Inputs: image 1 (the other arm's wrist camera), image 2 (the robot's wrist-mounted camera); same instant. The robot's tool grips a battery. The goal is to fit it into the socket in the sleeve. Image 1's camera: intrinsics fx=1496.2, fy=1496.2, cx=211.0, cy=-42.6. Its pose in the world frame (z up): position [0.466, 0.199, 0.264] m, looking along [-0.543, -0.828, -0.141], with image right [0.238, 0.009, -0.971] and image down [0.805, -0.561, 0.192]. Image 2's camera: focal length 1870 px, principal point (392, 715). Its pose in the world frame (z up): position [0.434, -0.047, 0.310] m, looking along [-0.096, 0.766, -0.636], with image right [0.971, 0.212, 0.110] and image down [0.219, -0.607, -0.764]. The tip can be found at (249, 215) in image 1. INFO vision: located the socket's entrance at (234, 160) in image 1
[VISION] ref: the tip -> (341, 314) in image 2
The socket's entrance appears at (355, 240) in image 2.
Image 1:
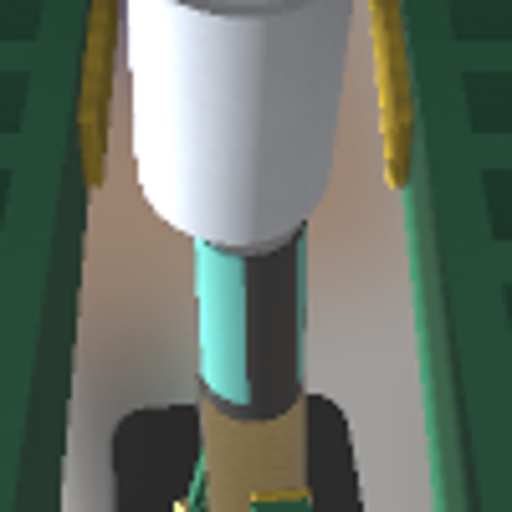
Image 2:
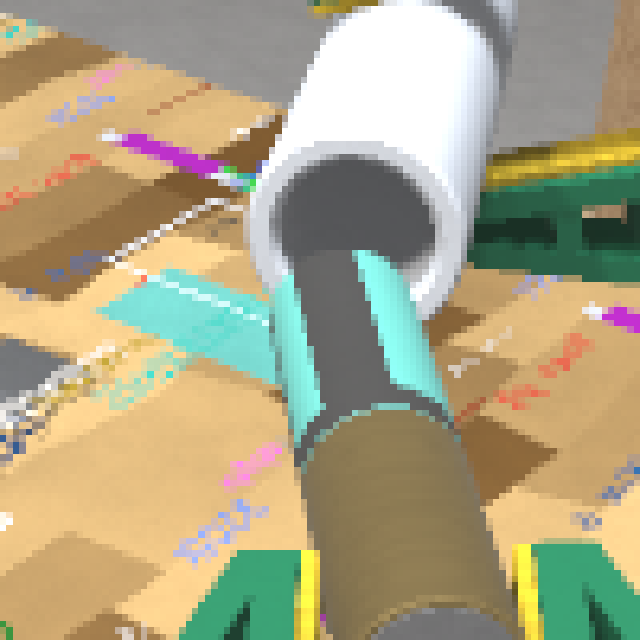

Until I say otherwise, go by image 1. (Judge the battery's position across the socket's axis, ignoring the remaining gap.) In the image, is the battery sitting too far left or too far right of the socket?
Right
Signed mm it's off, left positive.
-1.6 mm
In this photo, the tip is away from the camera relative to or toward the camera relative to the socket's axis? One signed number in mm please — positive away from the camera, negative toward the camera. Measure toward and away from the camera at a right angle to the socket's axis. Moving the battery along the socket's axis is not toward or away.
0.0
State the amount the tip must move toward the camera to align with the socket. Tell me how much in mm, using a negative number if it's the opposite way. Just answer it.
0.0
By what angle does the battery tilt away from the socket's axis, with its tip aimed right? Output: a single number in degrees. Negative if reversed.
-3
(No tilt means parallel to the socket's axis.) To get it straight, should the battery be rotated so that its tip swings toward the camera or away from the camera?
Toward the camera
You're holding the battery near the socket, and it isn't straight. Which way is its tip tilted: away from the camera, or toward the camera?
away
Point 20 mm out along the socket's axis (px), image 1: (230, 269)
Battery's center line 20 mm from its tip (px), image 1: (252, 358)
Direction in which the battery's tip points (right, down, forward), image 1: [-0.03, -0.81, -0.58]
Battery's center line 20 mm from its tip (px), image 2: (378, 455)
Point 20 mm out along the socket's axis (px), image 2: (313, 363)
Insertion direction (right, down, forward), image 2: [0.12, -0.61, 0.78]
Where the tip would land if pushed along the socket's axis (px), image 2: (359, 260)
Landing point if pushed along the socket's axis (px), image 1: (252, 161)
